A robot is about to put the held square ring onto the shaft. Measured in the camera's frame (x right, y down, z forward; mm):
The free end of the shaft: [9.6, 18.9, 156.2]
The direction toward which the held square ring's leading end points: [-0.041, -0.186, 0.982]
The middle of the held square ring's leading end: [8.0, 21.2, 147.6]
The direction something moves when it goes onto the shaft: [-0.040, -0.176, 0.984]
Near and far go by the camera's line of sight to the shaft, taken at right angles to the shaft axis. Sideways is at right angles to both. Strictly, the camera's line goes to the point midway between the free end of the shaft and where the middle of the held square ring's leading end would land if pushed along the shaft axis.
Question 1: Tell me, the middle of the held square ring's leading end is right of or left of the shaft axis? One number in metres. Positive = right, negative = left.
-0.002
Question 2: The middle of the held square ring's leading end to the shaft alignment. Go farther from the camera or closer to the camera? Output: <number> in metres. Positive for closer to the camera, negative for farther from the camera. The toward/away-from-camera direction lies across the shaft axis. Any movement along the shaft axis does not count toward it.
0.000
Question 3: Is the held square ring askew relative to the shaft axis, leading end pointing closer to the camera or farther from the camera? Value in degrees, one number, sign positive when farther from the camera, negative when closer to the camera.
-1
